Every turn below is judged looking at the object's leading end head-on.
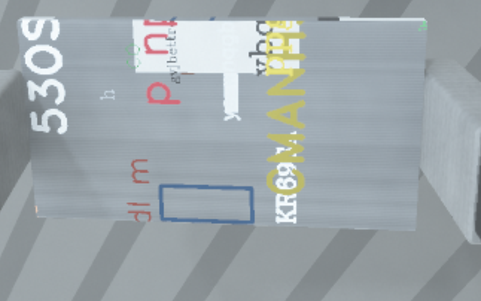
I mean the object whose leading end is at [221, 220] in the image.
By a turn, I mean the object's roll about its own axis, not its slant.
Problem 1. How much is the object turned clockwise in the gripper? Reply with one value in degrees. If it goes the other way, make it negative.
-8
